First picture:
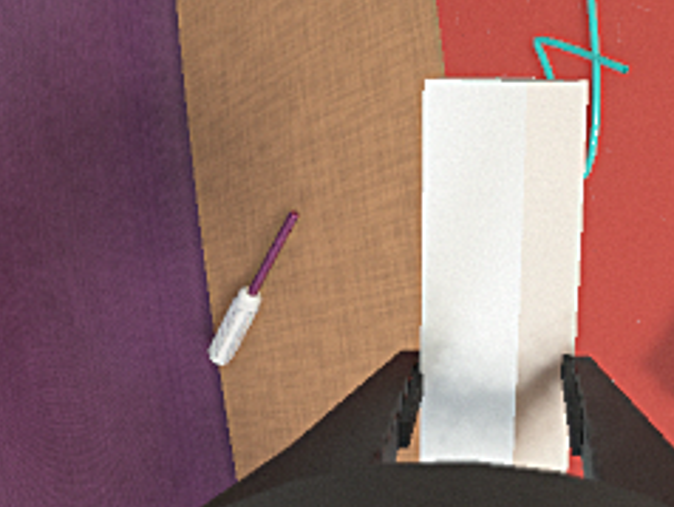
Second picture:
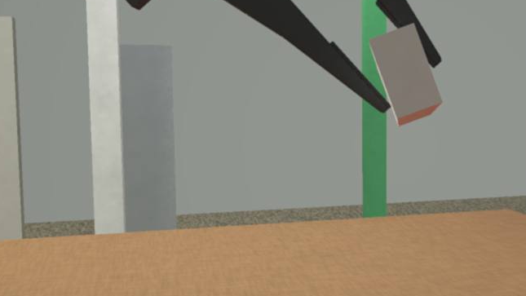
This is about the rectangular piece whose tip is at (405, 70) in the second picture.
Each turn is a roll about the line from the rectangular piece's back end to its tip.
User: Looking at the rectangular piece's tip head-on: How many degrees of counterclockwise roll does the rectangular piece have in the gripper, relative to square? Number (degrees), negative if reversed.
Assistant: -21.9
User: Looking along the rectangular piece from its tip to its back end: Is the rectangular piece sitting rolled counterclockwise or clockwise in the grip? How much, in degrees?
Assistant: clockwise, 21.9 degrees
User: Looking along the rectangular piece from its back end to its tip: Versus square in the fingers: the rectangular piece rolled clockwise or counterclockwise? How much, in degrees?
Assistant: counterclockwise, 21.9 degrees
